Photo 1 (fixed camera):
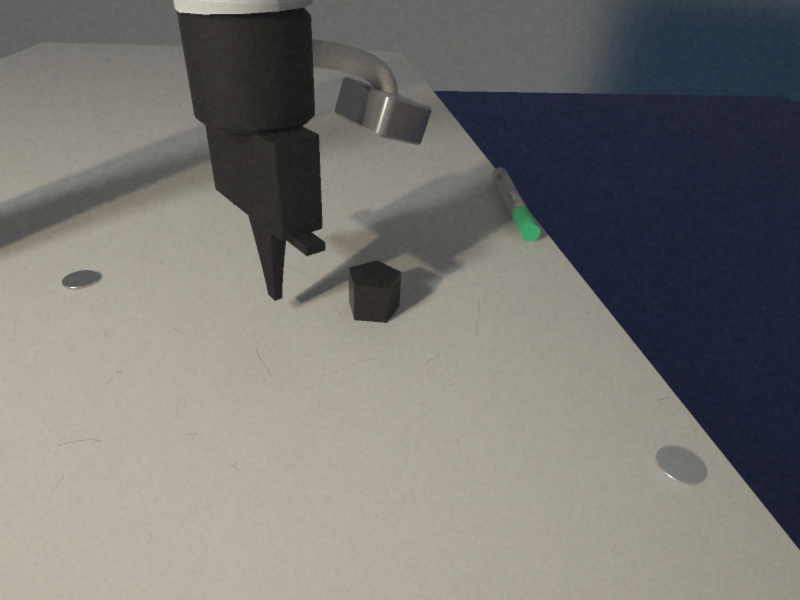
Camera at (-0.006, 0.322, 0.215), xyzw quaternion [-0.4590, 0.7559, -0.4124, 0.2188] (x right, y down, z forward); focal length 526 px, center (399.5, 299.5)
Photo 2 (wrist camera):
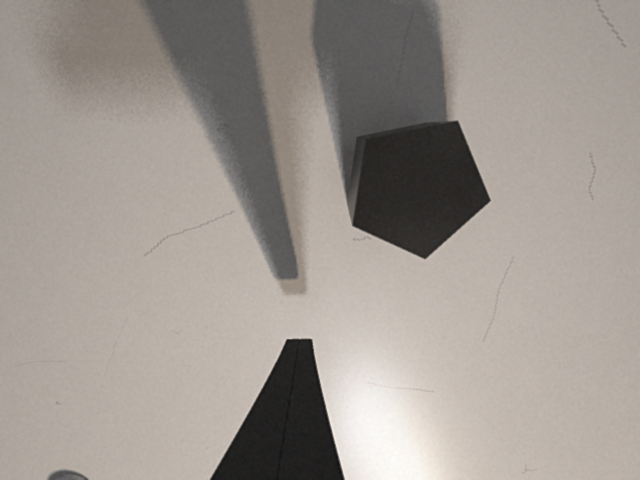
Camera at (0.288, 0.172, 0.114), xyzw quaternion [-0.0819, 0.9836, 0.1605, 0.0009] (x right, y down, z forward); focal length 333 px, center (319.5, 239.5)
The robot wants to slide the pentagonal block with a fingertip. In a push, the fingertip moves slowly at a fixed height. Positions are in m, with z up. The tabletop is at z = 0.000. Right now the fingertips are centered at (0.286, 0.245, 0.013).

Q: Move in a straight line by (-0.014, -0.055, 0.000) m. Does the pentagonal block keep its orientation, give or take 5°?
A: No.

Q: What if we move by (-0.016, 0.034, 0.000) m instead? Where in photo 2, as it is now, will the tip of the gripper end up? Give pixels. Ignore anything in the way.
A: (329, 423)

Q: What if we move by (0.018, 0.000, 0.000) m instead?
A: (248, 336)
